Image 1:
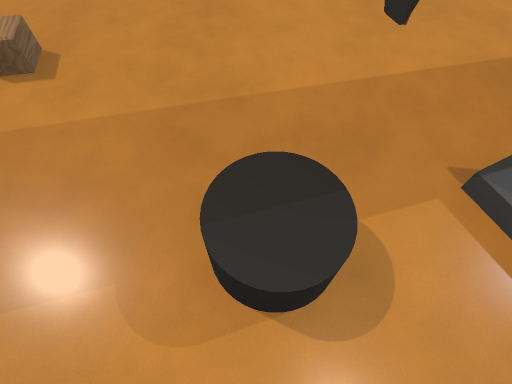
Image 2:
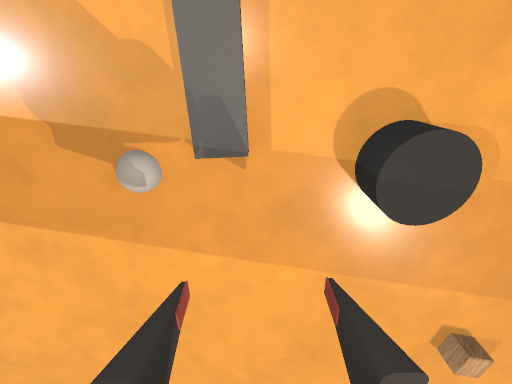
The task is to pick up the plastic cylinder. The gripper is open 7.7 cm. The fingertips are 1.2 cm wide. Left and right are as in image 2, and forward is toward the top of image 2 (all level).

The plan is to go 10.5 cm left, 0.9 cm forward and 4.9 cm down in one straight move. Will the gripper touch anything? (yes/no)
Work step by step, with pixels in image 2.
Path of the gripper's tip: (257, 286) to (110, 228)
Height above the table: 8.4 cm to 3.5 cm
Nothing is in the way.
Answer: no
